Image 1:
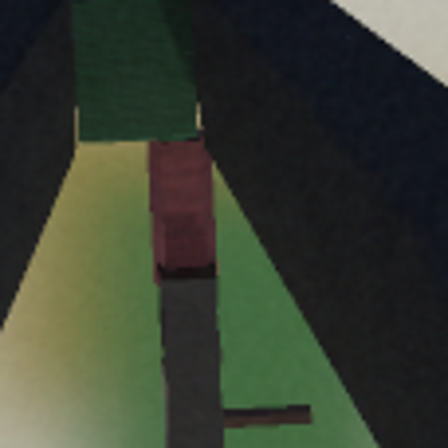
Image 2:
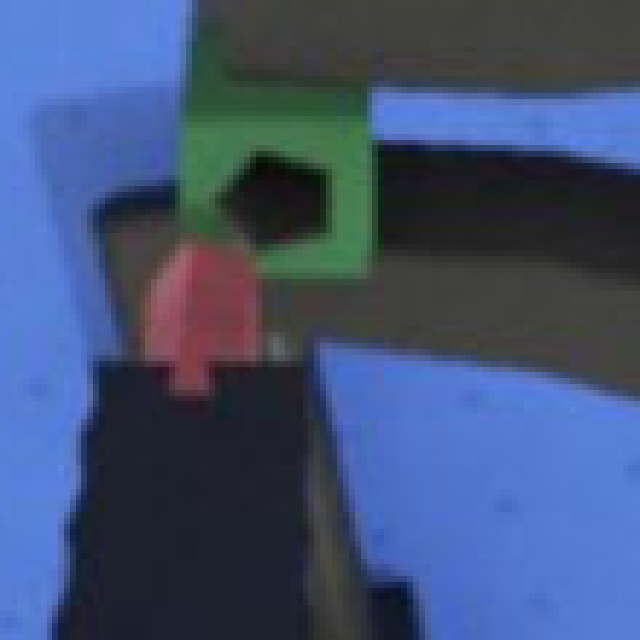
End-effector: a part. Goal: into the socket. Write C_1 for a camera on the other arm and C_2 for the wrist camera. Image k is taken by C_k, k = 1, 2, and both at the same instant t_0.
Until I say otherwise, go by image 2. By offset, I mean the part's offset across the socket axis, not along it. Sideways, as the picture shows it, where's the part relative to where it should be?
Too far left
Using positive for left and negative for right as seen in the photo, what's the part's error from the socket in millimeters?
+4.1 mm
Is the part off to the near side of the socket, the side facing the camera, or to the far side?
far
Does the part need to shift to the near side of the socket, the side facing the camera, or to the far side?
near
